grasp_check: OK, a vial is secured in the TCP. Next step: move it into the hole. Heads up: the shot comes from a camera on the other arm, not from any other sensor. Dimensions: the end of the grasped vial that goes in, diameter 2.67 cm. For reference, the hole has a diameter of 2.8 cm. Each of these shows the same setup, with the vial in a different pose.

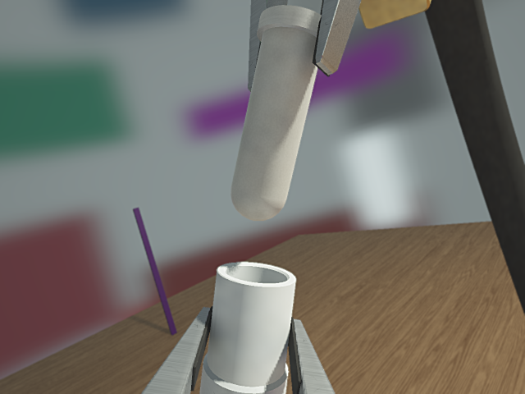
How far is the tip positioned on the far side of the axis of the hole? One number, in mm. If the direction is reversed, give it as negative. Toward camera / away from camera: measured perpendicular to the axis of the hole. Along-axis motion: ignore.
9.3
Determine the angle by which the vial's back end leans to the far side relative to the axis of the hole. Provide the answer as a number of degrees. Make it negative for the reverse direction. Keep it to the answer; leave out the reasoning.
-7
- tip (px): [252, 219]
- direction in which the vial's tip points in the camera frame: [-0.21, 0.97, 0.14]

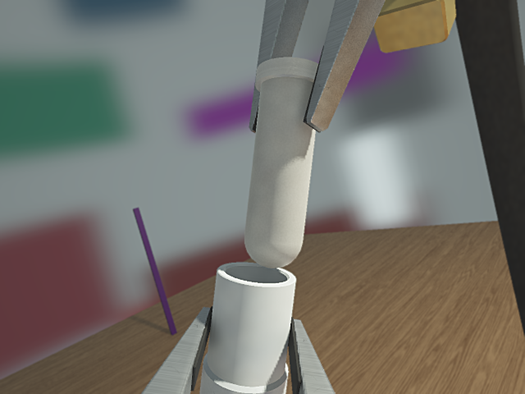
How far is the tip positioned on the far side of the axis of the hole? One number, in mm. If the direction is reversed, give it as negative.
3.4
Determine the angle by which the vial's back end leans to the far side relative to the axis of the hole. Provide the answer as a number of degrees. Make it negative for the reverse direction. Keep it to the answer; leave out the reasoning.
0
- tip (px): [270, 266]
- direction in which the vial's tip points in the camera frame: [-0.11, 0.99, 0.02]

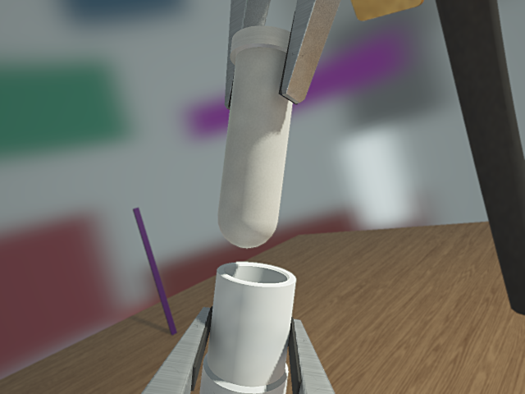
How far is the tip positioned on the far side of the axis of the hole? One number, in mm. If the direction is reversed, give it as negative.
-1.0
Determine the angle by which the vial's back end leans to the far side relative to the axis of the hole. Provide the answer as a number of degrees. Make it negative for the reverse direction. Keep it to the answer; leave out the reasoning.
0
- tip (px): [244, 246]
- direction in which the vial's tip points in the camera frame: [-0.12, 0.99, 0.03]

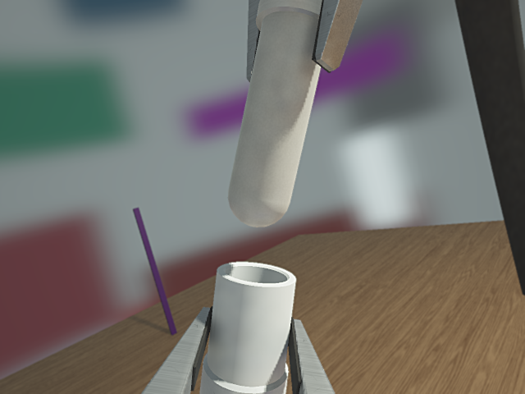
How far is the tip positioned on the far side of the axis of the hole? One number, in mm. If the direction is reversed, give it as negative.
-4.4
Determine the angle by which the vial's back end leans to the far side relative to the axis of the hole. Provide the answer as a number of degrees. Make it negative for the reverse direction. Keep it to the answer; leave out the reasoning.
-5
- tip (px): [252, 225]
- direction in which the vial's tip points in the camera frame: [-0.21, 0.97, 0.11]

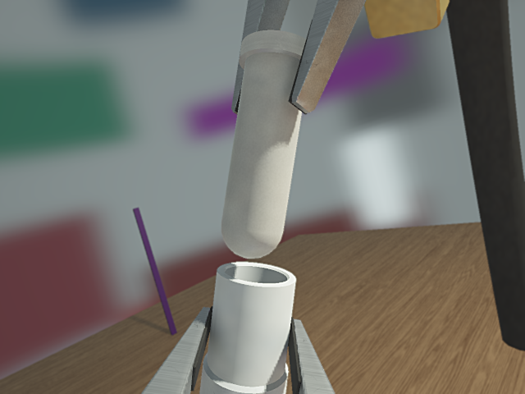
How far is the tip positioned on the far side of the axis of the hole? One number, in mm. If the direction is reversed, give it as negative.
-4.9
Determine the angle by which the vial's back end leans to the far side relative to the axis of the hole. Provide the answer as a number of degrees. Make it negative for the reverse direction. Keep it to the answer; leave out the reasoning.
0
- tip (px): [247, 256]
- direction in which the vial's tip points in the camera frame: [-0.15, 0.99, 0.03]

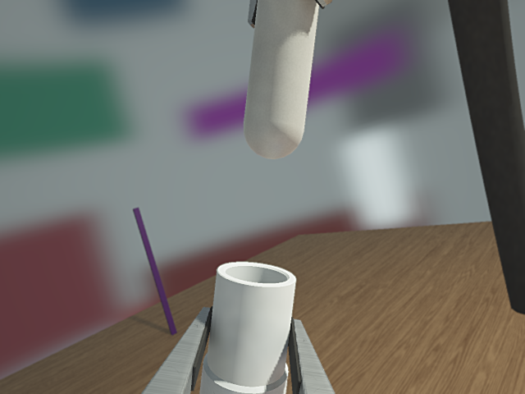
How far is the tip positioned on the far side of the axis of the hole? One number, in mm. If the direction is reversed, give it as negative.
0.0
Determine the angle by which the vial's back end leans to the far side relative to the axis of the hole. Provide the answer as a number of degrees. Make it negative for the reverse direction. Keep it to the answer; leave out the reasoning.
0
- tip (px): [269, 158]
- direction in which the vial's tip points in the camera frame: [-0.12, 0.99, 0.03]
